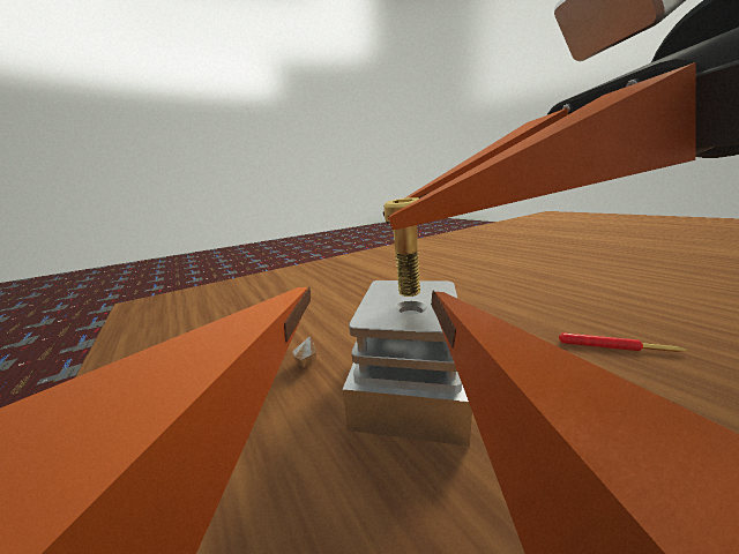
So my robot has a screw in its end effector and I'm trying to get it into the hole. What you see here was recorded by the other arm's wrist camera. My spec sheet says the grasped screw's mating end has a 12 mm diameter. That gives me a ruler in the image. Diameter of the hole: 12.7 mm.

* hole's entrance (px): [410, 307]
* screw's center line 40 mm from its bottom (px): [404, 218]
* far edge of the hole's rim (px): [410, 302]
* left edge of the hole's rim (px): [399, 307]
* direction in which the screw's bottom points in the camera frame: [0.12, 0.91, 0.39]
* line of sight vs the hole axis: 64.7°
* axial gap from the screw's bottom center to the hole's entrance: 7.5 mm
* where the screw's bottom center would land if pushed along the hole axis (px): [409, 304]

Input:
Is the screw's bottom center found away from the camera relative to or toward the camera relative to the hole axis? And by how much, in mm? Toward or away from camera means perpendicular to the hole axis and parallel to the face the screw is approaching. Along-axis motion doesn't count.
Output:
away, 3.3 mm

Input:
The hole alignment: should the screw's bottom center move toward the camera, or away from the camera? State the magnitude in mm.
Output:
toward, 3.3 mm

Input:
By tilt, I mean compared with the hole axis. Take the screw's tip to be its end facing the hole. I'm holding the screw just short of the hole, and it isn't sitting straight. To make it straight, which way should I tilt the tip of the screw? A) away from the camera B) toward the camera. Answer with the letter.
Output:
B

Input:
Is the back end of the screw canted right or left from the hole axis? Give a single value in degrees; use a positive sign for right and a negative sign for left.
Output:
-3.0

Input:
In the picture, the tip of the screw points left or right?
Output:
right
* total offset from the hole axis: 3.3 mm
